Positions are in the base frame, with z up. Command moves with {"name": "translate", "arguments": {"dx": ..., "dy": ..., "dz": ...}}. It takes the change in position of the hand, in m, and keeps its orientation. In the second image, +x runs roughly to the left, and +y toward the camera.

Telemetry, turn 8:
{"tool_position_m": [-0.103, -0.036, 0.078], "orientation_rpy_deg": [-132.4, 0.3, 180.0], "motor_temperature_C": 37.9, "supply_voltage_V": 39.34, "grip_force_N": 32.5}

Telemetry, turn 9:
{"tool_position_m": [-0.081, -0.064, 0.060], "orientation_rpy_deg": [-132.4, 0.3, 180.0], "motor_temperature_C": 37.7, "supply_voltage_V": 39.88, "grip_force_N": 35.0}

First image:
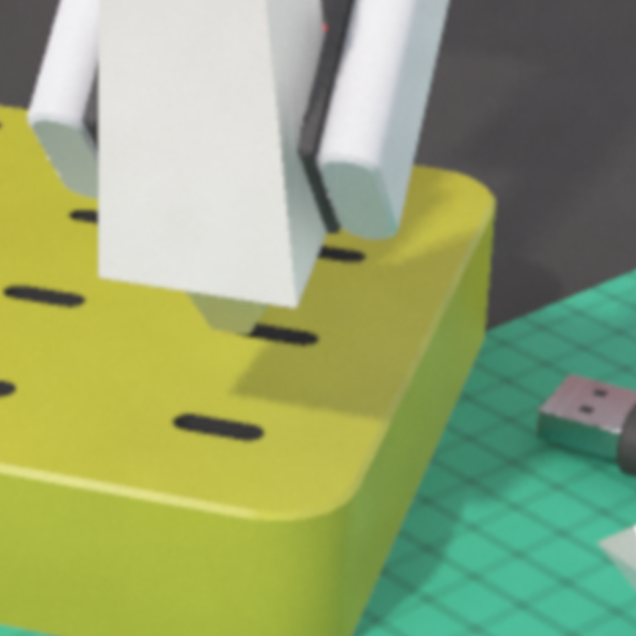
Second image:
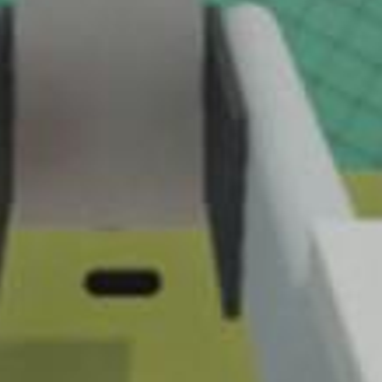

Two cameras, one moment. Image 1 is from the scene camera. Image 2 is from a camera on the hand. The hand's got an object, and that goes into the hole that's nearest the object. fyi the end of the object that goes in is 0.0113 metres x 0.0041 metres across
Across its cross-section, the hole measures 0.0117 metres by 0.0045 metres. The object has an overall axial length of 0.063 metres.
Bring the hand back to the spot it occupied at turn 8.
{"name": "translate", "arguments": {"dx": -0.022, "dy": 0.028, "dz": 0.018}}

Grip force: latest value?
35.0 N

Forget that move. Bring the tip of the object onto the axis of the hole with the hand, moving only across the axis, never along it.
{"name": "translate", "arguments": {"dx": -0.002, "dy": 0.003, "dz": 0.000}}
